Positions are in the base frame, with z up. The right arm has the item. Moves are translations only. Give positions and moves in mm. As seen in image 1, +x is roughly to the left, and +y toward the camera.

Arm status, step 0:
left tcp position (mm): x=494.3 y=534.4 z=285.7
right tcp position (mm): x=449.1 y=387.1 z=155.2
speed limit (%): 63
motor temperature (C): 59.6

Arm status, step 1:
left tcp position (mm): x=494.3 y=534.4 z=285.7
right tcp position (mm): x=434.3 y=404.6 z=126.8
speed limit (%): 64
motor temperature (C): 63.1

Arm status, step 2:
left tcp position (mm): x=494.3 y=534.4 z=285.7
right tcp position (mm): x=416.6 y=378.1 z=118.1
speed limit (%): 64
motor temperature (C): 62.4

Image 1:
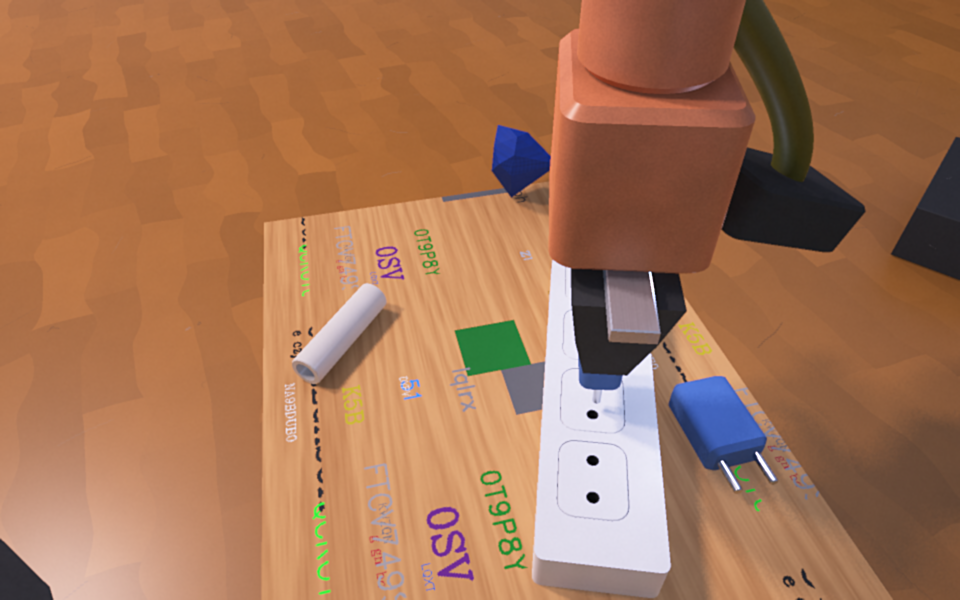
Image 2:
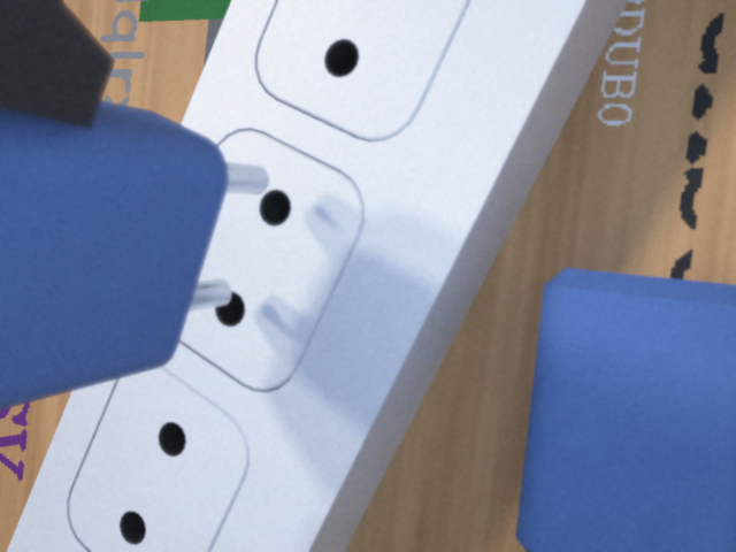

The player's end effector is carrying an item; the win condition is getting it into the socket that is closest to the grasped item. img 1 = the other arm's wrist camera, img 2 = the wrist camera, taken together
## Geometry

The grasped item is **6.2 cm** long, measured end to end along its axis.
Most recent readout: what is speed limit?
64%

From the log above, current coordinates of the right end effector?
x=416.6 y=378.1 z=118.1
